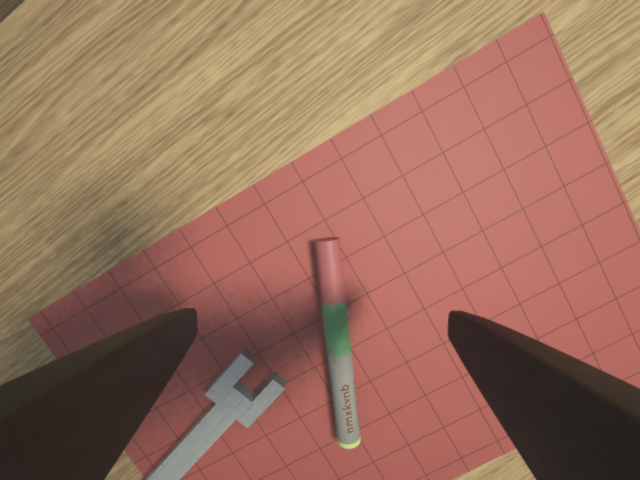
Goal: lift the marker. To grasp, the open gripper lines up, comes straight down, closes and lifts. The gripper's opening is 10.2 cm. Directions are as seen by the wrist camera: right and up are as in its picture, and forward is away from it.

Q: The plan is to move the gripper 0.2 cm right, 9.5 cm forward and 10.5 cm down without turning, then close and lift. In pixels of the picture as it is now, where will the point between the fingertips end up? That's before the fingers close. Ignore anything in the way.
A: [323, 440]

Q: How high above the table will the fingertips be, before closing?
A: 0.6 cm

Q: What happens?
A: It's held firmly, and lifts cleanly.

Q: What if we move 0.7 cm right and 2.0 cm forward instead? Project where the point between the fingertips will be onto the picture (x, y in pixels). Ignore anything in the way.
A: [336, 311]

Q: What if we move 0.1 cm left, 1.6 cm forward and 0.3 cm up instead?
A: [319, 306]
